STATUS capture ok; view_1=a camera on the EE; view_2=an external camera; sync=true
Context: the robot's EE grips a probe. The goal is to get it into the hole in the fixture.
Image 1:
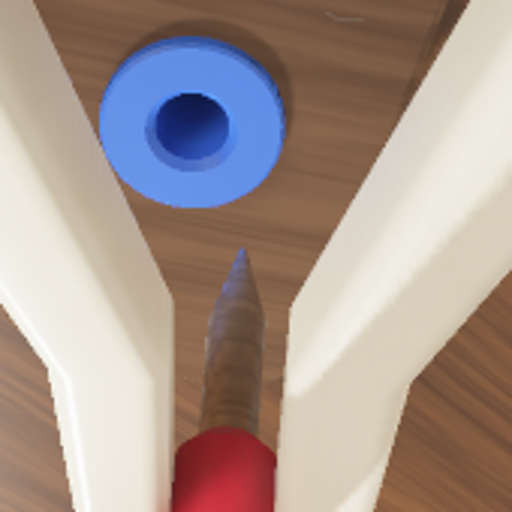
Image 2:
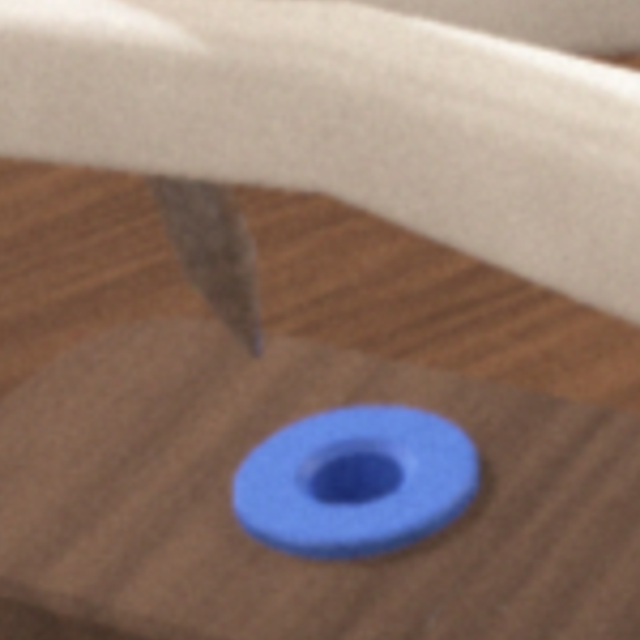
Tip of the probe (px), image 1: (242, 251)
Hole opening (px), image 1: (191, 132)
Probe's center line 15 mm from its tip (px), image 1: (233, 373)
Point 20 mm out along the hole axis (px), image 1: (179, 249)
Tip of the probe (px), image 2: (257, 357)
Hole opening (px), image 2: (355, 470)
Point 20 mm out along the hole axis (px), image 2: (327, 264)
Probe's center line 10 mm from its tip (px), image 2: (214, 248)
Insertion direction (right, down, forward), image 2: [0.04, 0.90, 0.44]
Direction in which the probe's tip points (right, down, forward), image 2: [0.26, 0.89, 0.36]
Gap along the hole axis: 14.7 mm
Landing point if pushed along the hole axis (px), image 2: (280, 510)
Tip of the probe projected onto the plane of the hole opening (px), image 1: (247, 166)
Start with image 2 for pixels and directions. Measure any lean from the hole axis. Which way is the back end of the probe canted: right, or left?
It's canted left.
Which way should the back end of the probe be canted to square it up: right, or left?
It should be canted right.
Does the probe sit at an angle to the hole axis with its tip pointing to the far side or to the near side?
Near side
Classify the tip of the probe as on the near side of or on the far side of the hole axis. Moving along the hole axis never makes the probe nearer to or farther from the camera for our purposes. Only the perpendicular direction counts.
Near side
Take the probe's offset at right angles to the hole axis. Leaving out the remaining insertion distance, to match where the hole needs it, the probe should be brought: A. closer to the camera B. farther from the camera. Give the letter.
B
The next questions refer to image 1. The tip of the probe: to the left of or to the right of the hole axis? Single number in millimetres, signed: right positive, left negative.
6.5
